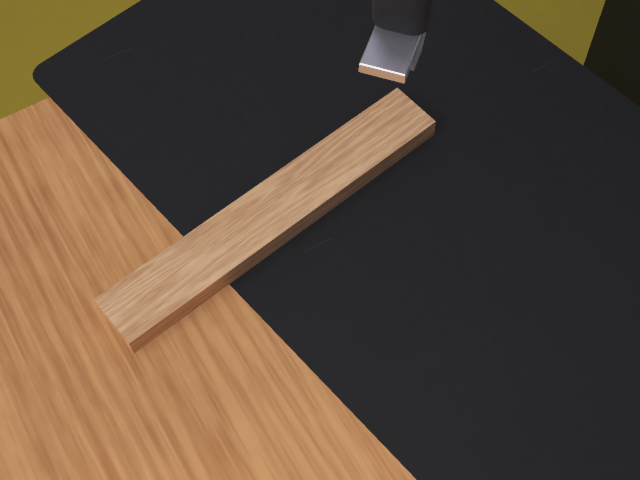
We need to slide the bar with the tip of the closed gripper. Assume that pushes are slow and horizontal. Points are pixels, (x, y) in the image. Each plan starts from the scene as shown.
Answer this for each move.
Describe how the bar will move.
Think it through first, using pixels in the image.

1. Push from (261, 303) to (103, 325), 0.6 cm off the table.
Center of mass: (274, 212)
Looking along the push, its line passes 6.5 cm left of the center of mass.
Pushing on the left turns it clockwise.
Answer: It slides, and turns clockwise by about 10° (seen from above).

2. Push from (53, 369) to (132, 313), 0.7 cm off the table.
Center of mass: (274, 212)
The line of the push goes through the center of mass.
That leaves almost no lever to turn it.
Answer: It slides along with almost no turn.

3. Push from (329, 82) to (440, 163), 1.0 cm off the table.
Center of mass: (274, 212)
Looking along the push, its line passes 10.3 cm left of the center of mass.
Pushing on the left turns it clockwise.
Answer: It slides, and turns clockwise by about 25° (seen from above).
